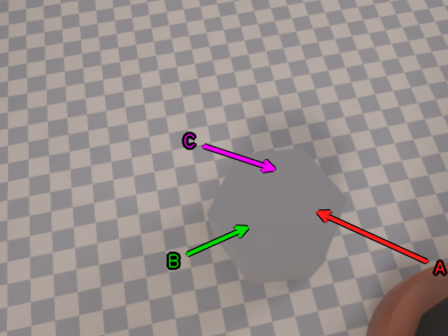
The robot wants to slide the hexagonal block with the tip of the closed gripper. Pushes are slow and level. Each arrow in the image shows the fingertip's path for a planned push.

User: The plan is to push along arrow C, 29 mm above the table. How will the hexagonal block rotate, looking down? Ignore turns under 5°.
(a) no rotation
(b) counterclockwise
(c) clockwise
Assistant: c
